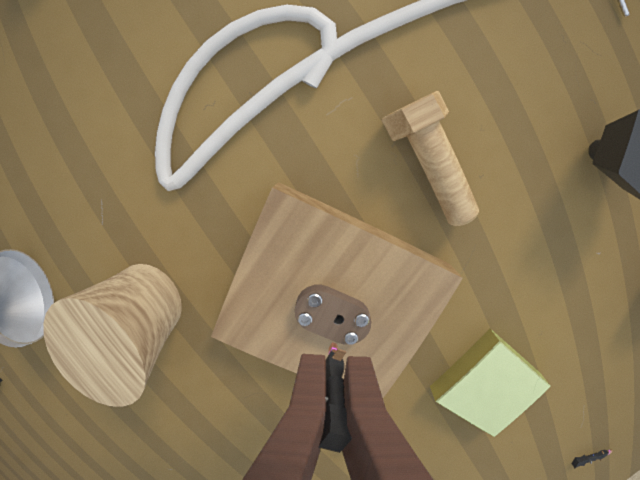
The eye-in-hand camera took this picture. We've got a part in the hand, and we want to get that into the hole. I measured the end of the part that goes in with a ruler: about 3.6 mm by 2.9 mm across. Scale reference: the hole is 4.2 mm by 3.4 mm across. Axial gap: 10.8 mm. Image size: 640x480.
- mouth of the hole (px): (338, 319)
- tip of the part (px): (332, 346)
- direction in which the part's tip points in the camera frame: [0.01, -0.37, 0.93]
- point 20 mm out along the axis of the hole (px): (340, 347)
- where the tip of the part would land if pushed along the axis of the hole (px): (332, 331)
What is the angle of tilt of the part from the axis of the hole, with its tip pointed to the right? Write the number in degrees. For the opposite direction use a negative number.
0
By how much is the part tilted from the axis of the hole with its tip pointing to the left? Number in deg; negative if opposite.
0
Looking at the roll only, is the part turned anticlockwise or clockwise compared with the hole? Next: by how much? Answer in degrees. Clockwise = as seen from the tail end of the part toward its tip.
Can't tell exactly from this view: somewhere between 21° clockwise and 7° anticlockwise. A closer look or another angle would help.
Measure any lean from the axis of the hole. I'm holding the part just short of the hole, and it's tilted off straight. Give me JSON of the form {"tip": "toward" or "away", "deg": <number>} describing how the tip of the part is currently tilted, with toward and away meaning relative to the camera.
{"tip": "toward", "deg": 6}
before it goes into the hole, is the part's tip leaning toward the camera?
yes
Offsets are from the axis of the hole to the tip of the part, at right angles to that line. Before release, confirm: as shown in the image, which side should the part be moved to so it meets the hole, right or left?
Right
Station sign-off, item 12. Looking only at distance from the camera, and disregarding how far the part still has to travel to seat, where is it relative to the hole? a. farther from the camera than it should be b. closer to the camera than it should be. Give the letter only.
a
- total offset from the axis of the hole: 5.7 mm
